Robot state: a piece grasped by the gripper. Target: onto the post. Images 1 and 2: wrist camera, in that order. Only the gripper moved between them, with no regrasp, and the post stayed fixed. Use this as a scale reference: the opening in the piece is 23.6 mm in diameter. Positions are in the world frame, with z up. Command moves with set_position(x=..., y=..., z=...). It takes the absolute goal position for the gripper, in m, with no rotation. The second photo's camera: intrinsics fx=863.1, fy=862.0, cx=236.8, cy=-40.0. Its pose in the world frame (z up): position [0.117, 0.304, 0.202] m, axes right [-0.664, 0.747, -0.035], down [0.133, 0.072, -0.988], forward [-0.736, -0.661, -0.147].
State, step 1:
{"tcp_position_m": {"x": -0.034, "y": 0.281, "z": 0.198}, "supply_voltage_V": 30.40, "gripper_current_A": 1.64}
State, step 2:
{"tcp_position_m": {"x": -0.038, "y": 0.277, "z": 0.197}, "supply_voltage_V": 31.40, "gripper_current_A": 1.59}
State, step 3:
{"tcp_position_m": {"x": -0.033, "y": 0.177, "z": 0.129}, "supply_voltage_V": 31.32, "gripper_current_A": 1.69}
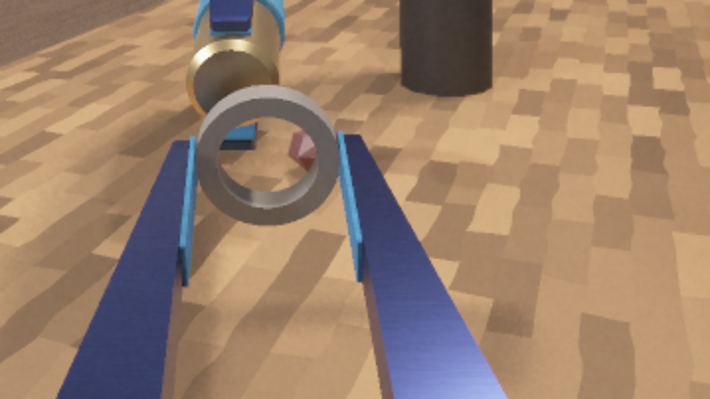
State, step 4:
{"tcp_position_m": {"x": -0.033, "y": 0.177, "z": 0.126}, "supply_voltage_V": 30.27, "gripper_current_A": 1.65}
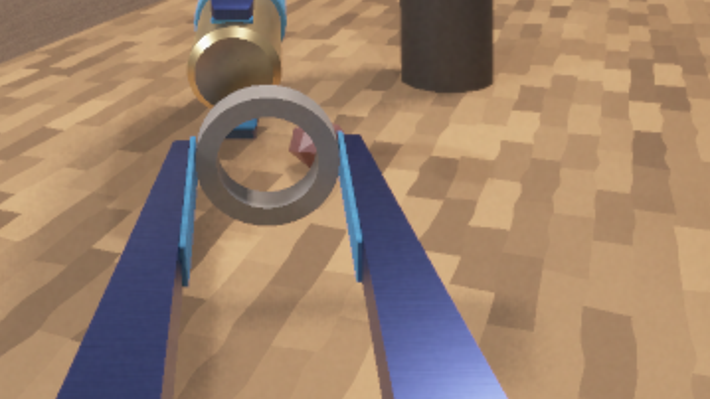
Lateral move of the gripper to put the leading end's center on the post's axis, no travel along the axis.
set_position(x=-0.027, y=0.172, z=0.142)
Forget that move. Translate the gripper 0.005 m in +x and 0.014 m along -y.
set_position(x=-0.028, y=0.163, z=0.126)
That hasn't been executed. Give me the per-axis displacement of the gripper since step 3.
{"x": 0.000, "y": 0.000, "z": -0.003}
